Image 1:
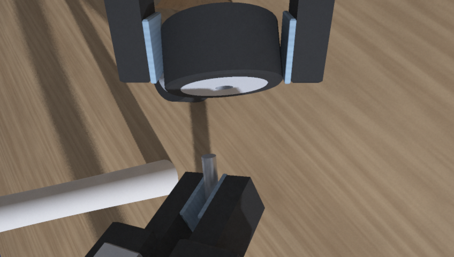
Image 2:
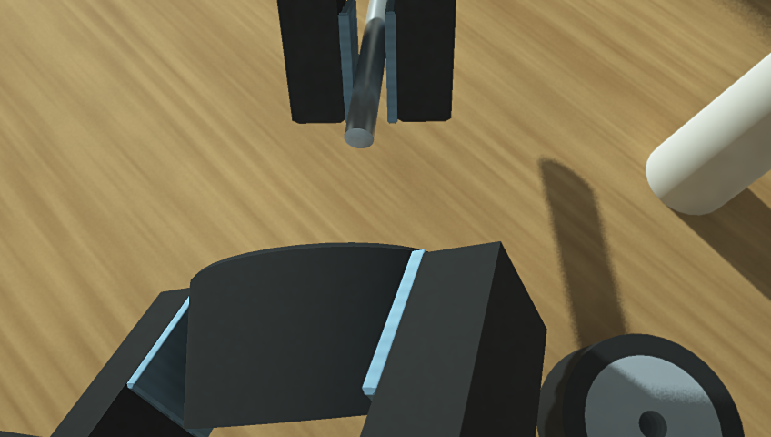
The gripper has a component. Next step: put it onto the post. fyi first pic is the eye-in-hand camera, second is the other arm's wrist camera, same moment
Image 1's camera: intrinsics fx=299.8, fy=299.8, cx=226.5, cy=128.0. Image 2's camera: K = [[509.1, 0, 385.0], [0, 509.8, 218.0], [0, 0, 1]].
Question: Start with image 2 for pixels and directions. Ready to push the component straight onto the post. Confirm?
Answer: Not yet. Tilt the component's back end 12.2 degrees left and 11.5 degrees towards the camera, pivoting on its leading end. Shift the component 2 mm right and 9 mm towards the camera. Then guide it straight on.
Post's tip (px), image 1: (208,156)
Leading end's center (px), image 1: (224,87)
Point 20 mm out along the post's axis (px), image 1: (203,100)
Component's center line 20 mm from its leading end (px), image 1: (219,32)
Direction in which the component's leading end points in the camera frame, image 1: [0.08, 0.99, -0.06]
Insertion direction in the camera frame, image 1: [0.07, 0.97, 0.22]
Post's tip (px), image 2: (358,138)
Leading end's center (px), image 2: (325,278)
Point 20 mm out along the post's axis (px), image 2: (342,237)
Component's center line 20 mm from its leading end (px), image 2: (330,408)
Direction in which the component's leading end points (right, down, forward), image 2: [-0.08, -0.94, 0.33]
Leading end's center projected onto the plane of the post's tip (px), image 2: (345,166)
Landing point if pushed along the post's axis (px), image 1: (228,150)
